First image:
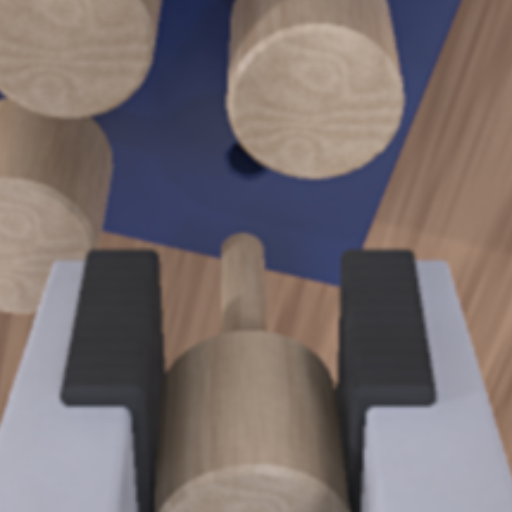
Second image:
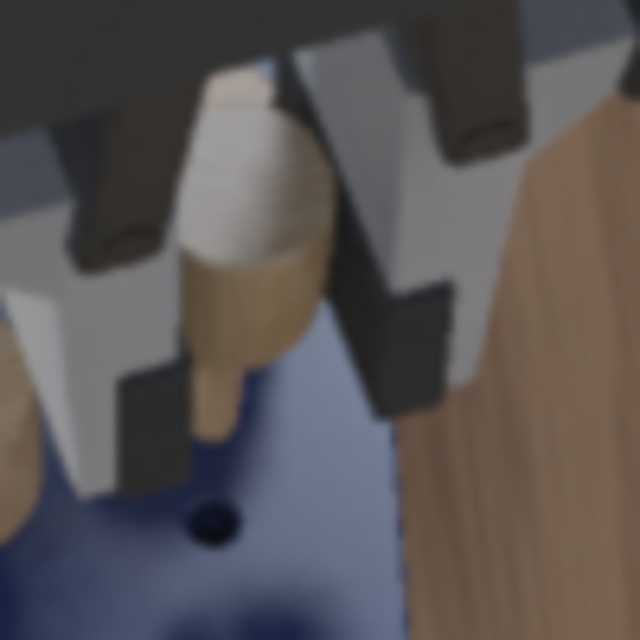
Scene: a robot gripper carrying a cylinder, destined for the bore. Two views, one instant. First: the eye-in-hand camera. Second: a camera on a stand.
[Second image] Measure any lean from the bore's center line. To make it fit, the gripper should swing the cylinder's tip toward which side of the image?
Right

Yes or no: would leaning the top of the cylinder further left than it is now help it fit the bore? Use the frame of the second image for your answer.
yes

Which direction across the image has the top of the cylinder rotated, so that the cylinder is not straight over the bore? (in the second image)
Right
